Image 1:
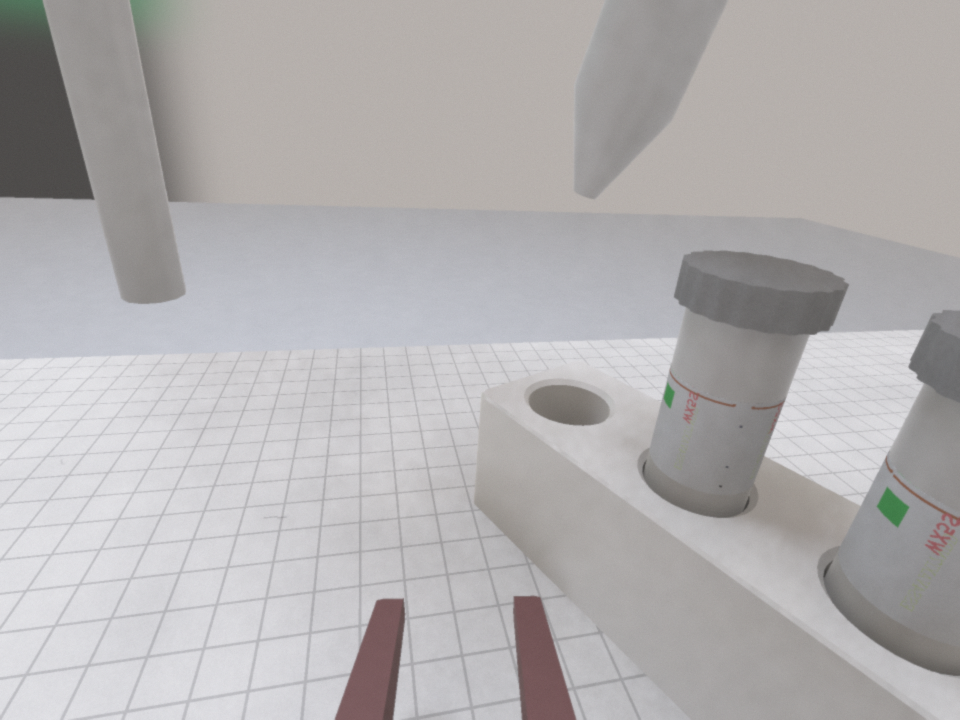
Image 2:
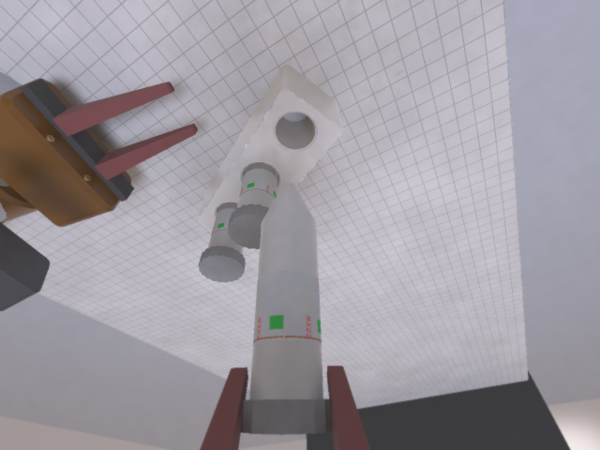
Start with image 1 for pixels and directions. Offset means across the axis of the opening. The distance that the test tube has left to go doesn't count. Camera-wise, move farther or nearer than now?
Farther

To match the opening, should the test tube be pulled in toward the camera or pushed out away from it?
Pushed out

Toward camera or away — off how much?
3 mm toward the camera.

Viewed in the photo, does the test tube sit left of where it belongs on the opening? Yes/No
Yes

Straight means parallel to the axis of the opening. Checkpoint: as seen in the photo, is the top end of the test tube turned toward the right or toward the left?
right

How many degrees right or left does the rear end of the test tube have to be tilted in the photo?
15° left.

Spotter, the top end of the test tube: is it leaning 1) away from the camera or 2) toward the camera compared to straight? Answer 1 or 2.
2

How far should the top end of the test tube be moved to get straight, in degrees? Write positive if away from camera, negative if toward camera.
+2°

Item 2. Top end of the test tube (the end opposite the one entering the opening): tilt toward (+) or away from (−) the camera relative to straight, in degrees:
2°
